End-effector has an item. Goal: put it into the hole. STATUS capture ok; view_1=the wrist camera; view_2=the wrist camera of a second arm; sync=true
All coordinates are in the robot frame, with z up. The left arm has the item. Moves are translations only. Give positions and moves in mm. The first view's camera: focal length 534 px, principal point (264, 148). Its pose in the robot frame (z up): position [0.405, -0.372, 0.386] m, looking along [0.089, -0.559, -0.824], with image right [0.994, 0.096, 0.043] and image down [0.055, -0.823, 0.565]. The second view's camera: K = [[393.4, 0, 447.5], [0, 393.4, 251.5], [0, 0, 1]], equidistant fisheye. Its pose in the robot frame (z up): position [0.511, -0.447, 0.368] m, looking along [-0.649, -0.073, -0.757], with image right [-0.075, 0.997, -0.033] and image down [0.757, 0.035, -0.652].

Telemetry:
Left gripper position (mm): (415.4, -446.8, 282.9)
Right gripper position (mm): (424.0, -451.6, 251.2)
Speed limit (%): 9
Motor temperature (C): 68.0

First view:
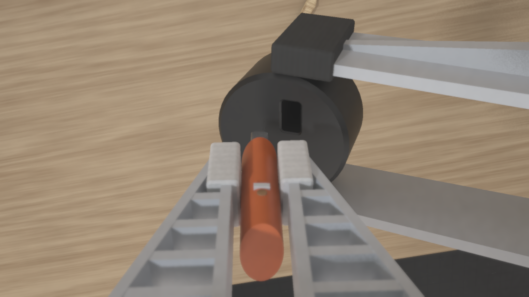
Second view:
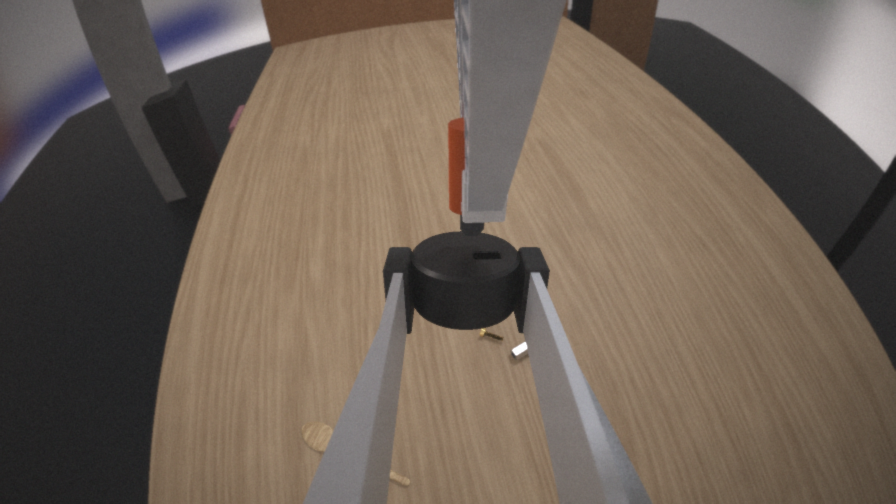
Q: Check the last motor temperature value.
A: 68.0 C

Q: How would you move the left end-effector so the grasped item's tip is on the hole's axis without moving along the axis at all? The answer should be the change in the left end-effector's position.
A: (6.2, 5.7, 2.6)
